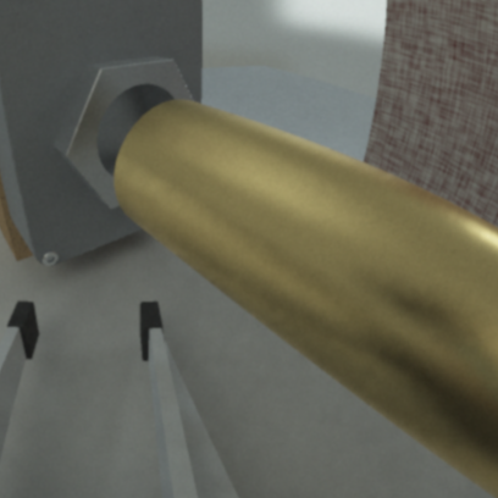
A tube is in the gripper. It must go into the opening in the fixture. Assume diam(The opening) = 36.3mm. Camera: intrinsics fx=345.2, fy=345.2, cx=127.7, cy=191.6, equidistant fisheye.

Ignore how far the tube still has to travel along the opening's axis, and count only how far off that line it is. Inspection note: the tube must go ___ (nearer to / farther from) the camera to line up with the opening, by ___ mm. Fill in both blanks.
Farther from, 10.8 mm
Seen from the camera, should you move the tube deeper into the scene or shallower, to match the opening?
Deeper
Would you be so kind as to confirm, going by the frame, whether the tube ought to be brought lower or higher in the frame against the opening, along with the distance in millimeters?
Higher, 4.5 mm
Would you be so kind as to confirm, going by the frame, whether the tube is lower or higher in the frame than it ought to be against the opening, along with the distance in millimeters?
Lower, 4.5 mm
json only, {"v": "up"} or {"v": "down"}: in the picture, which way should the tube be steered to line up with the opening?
{"v": "up"}
